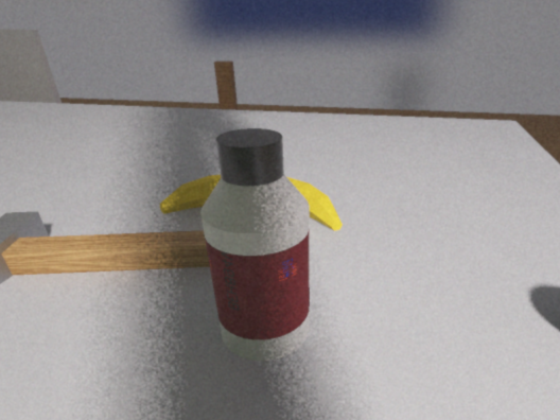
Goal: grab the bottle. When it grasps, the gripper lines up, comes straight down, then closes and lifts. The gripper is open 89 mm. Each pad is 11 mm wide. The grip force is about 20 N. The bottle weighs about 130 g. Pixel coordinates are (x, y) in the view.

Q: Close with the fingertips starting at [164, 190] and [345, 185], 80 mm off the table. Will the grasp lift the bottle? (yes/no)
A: no
